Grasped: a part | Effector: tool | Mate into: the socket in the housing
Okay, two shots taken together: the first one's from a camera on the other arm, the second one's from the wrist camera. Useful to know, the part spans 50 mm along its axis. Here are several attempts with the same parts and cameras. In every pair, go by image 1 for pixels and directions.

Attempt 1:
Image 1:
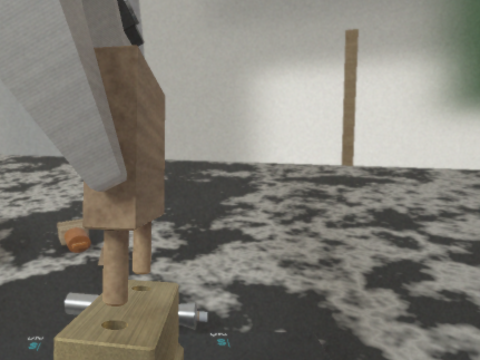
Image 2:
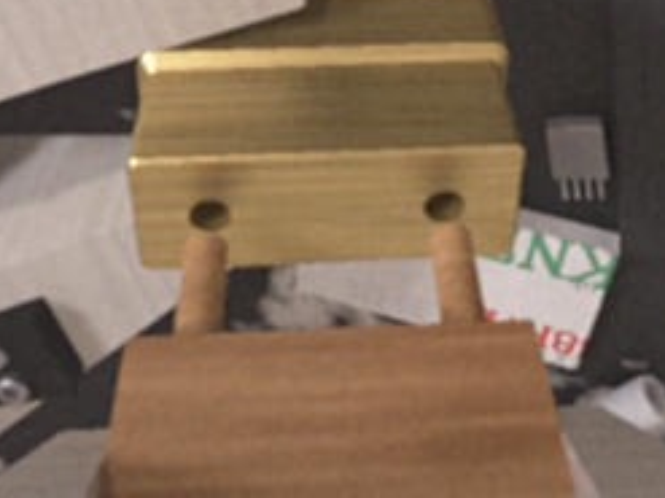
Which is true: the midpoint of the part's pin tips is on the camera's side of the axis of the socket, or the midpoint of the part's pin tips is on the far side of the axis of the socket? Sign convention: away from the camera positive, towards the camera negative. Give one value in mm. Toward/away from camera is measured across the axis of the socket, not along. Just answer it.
0.0
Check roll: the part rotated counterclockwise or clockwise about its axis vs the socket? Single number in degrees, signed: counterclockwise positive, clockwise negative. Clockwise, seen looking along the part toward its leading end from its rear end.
0
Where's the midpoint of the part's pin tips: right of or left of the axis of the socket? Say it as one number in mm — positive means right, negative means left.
0.0
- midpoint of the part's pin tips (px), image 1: (130,285)
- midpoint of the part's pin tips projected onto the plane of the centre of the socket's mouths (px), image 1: (130,303)

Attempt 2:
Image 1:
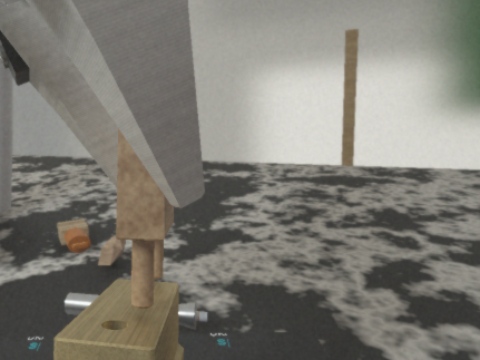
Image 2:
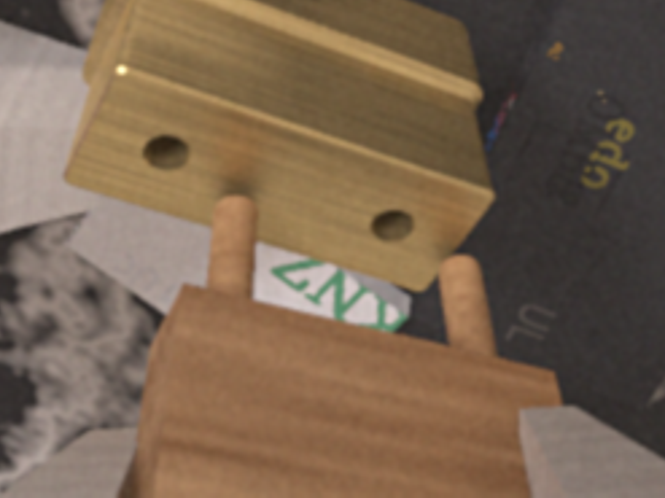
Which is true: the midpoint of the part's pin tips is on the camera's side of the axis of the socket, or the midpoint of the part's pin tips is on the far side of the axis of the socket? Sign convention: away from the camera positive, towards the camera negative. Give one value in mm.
9.4
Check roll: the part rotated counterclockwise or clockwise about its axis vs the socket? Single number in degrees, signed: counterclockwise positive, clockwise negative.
3
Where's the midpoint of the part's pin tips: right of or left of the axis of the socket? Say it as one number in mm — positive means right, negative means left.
4.7
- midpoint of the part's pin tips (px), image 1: (149,289)
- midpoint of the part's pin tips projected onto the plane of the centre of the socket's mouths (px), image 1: (149,293)

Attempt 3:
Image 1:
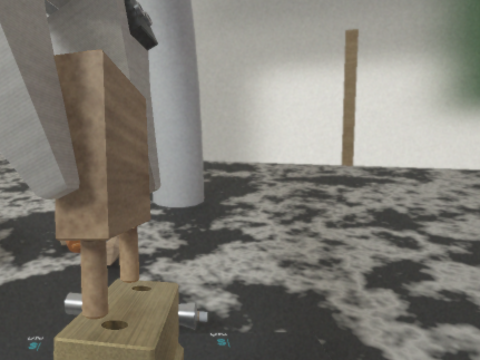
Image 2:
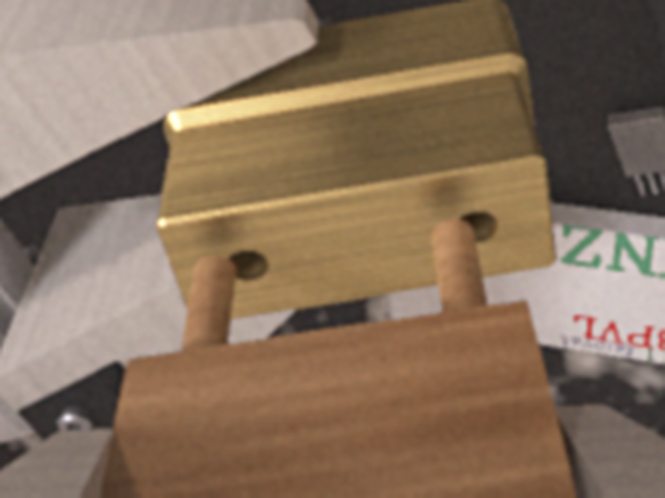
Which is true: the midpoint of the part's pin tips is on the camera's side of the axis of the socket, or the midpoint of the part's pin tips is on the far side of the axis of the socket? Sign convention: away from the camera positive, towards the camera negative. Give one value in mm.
-2.3
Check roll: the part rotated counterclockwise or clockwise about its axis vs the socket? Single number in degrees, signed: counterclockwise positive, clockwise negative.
-1
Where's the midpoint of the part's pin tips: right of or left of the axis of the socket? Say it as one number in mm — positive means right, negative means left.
-3.5
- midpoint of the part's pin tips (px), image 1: (115,295)
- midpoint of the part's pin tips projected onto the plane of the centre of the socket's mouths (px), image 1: (115,306)

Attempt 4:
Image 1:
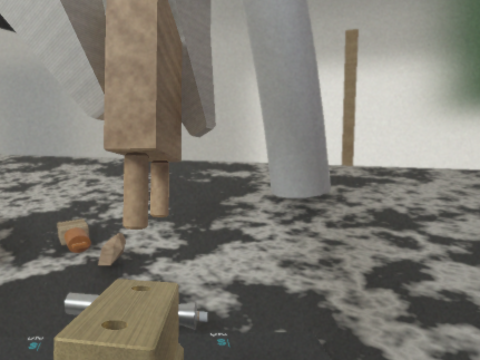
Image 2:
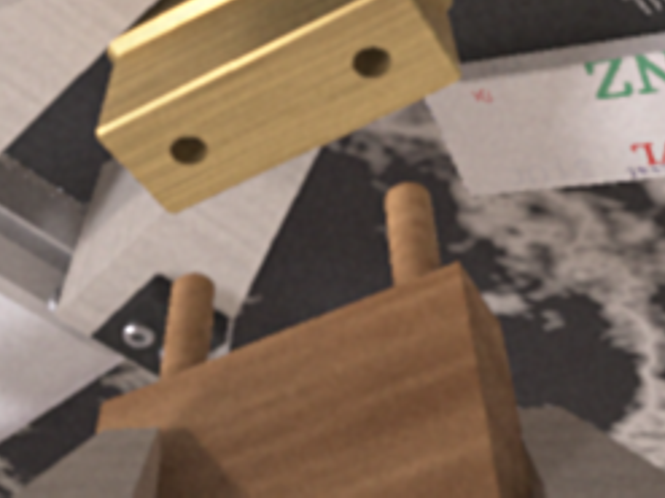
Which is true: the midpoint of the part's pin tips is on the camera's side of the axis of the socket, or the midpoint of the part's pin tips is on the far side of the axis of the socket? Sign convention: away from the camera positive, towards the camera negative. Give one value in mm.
-0.2
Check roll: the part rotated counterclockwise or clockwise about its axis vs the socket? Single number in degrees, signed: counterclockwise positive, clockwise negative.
-2
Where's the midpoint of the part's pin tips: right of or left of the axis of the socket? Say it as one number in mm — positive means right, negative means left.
4.2
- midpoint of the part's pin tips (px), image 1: (149,221)
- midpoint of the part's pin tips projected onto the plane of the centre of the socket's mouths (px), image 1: (148,304)

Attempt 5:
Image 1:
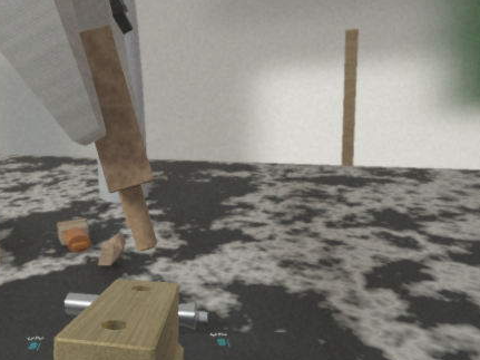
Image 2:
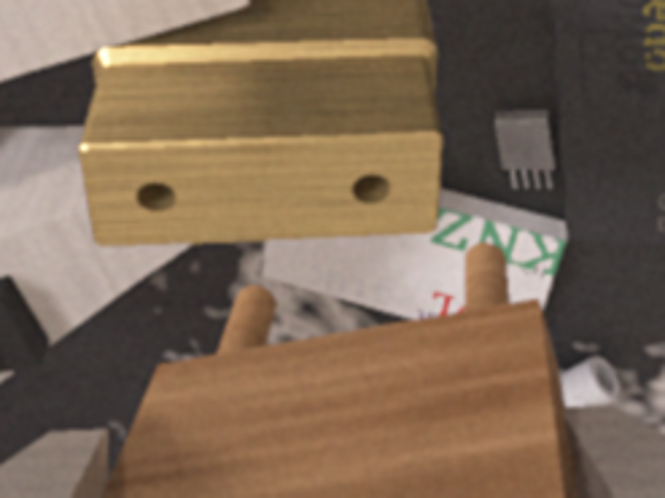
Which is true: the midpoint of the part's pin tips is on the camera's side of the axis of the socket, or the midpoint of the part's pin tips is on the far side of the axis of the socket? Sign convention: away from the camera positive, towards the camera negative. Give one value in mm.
13.0
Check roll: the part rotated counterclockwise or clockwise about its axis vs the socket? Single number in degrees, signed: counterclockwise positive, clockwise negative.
16
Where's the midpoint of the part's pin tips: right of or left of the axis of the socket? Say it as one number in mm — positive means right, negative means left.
2.5
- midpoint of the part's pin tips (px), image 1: (141,235)
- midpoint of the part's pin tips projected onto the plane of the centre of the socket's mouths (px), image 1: (140,289)

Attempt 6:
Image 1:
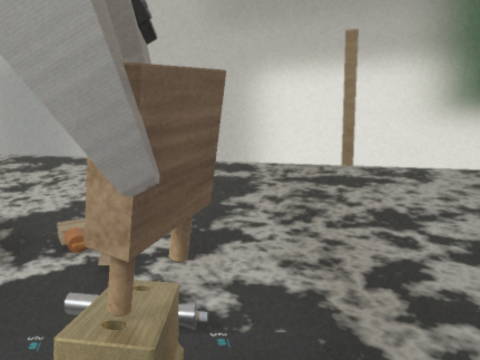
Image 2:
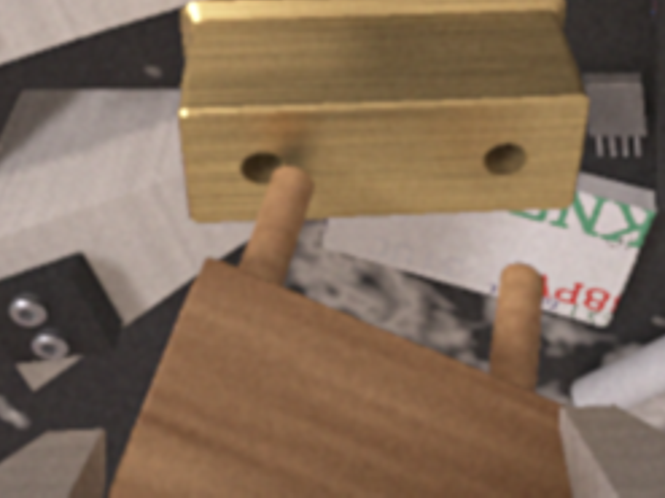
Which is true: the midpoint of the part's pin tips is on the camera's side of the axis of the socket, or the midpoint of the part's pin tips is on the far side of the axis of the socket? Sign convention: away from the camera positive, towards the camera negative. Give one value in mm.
1.7
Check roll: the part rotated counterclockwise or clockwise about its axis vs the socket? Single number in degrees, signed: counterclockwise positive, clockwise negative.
-19
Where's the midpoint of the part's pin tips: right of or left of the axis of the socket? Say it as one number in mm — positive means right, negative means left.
5.2
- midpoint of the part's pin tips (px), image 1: (152,281)
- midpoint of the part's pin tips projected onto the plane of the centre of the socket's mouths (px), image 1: (152,302)
